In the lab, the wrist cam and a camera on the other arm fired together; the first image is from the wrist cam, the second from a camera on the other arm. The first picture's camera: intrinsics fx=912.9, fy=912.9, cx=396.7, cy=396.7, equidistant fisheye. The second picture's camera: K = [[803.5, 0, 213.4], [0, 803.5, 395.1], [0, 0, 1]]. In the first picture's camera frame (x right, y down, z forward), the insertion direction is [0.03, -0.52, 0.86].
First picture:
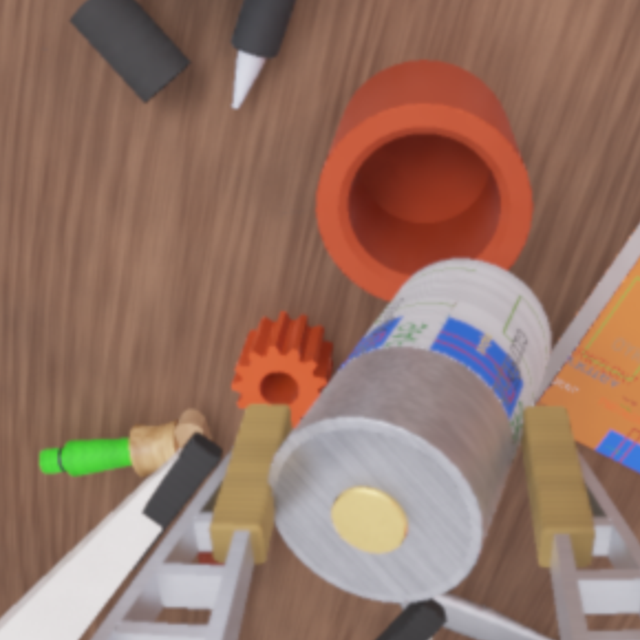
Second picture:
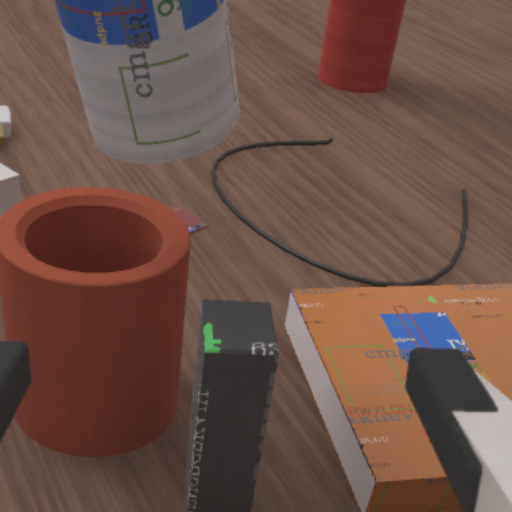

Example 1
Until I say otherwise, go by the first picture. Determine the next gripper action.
Tilt the grasped item's tail end 16° right, pivoting on its leading end. Shift the grasped item 8.2 mm left and 15.6 mm closer to the camera. Then guide it straight in.
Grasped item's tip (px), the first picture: (469, 336)
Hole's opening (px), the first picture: (424, 210)
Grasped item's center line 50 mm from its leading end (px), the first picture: (393, 475)
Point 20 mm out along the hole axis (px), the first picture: (424, 242)
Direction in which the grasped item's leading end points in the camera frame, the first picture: [0.30, -0.48, 0.82]
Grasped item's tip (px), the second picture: (165, 121)
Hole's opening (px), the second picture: (94, 231)
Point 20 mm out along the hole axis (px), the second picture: (93, 155)
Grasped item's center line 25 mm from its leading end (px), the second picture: (143, 7)
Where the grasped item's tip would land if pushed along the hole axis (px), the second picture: (159, 248)
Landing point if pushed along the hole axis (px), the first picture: (463, 272)
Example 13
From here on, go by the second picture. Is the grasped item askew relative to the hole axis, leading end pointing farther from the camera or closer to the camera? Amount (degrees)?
Farther, 9°
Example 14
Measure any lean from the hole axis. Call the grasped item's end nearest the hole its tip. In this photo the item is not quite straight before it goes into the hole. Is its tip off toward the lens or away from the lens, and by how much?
Away from the lens, 9°
